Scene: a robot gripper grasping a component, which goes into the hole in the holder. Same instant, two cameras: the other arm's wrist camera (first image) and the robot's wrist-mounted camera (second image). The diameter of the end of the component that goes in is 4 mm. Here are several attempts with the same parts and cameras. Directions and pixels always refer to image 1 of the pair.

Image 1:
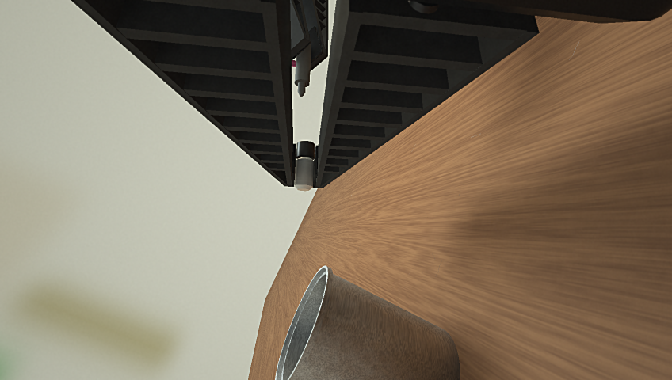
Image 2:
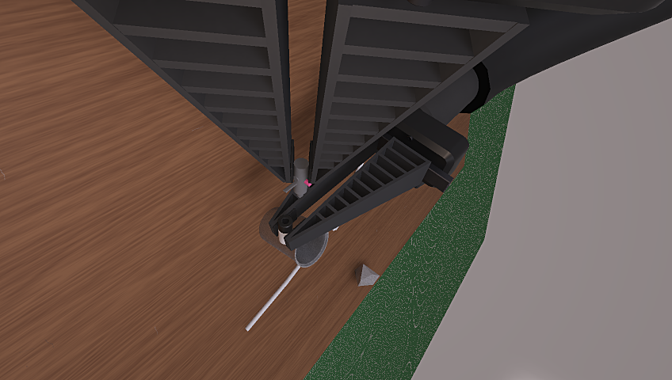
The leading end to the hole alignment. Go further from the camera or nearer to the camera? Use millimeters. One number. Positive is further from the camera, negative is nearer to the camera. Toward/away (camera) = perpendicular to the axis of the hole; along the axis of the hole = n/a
+8.4
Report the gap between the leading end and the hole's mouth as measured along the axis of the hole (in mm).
22.7

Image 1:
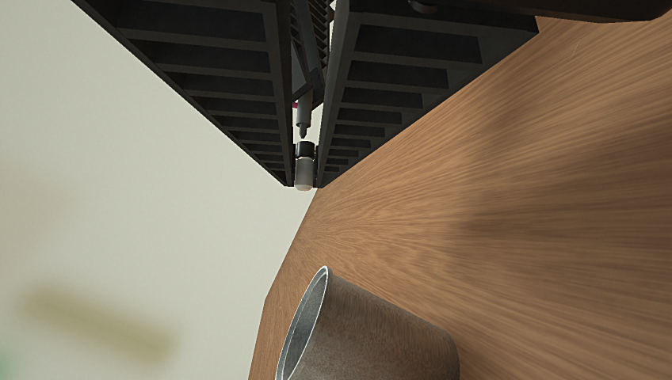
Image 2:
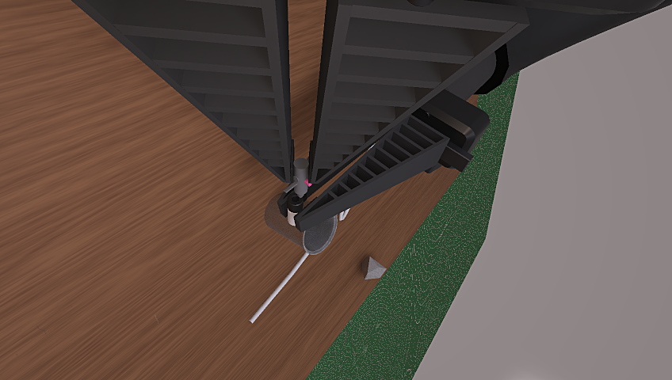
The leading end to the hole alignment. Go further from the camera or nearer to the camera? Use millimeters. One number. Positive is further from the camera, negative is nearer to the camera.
+2.2
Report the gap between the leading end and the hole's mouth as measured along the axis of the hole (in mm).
2.1

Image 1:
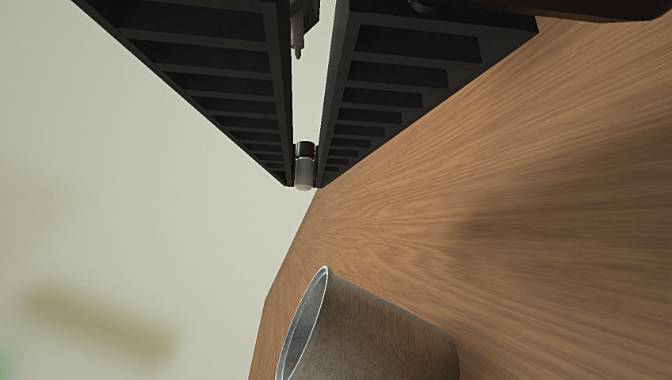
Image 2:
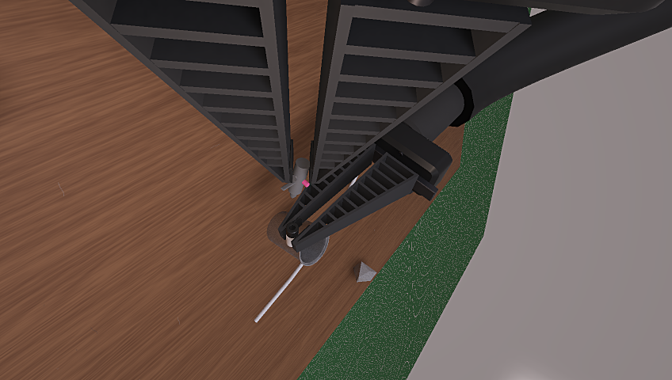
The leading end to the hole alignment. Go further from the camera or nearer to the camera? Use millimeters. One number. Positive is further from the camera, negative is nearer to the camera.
-7.0
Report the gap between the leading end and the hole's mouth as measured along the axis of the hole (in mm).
54.2

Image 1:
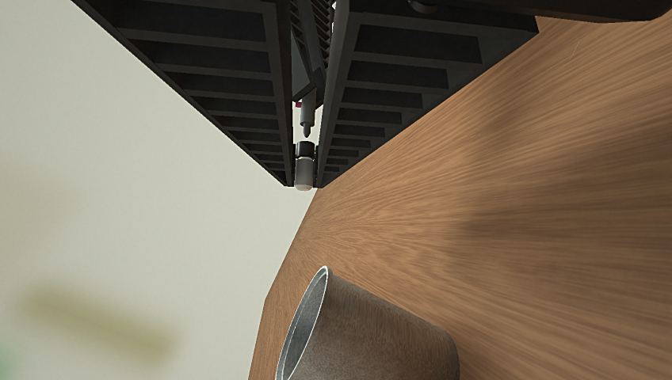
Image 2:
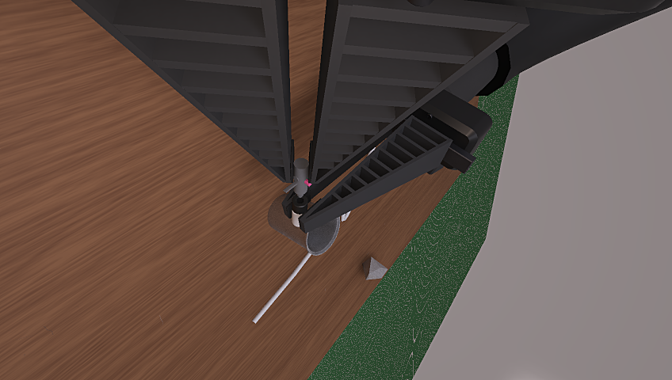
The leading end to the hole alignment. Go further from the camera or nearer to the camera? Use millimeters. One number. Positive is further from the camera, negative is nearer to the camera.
0.0
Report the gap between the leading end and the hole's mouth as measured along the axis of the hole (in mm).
3.7
